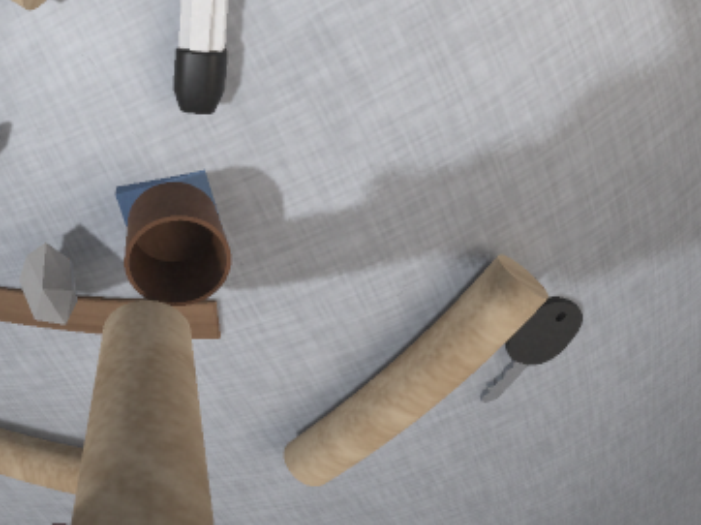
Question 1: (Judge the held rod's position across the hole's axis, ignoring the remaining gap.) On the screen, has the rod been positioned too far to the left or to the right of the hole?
It has been positioned too far to the left.
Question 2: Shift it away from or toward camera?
Toward
